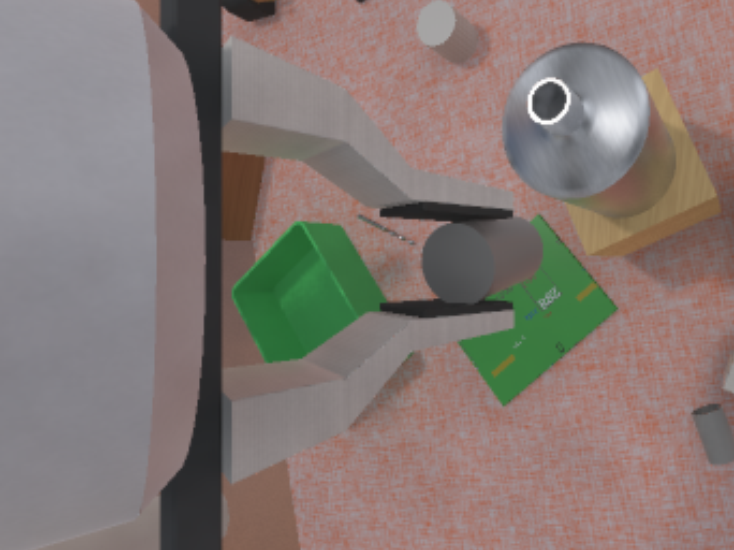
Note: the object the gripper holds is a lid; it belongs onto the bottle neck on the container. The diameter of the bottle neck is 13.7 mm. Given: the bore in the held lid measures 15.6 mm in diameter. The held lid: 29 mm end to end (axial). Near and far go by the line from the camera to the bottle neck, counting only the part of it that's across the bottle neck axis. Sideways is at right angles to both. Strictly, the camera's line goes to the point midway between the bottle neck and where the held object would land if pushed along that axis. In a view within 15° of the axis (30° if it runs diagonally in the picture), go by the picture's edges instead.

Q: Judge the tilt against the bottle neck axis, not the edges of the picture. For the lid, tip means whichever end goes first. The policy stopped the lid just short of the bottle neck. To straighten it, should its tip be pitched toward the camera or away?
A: Its tip should be pitched toward the camera.
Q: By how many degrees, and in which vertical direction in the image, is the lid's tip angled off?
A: 7° up
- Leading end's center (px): (512, 249)
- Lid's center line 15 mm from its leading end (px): (487, 256)
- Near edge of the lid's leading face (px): (541, 262)
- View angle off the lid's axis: 26 degrees
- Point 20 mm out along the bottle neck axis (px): (519, 75)
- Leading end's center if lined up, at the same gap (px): (538, 92)
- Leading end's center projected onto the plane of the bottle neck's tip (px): (524, 249)
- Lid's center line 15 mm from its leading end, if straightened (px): (486, 247)
